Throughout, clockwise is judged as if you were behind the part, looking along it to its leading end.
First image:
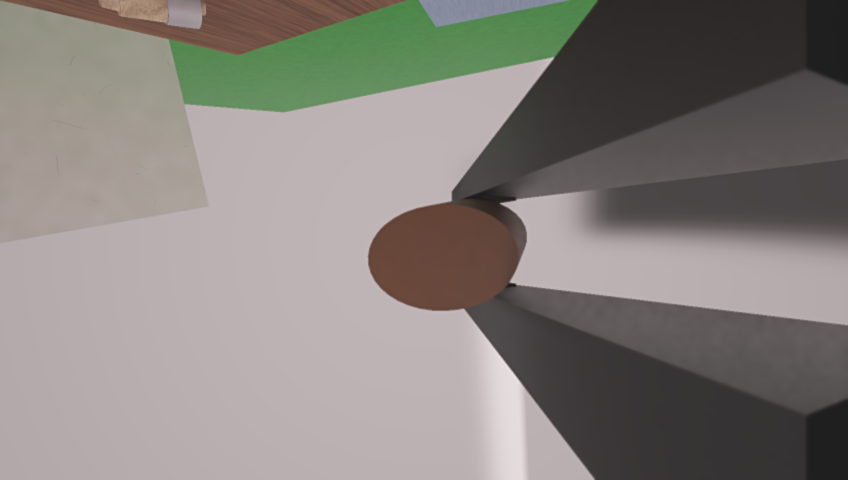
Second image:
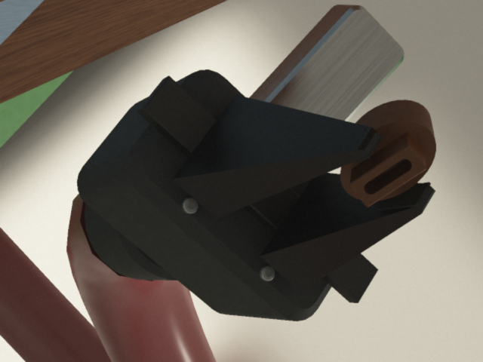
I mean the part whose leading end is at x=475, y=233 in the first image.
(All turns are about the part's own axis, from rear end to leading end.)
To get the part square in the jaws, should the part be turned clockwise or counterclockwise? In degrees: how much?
Clockwise, 6°
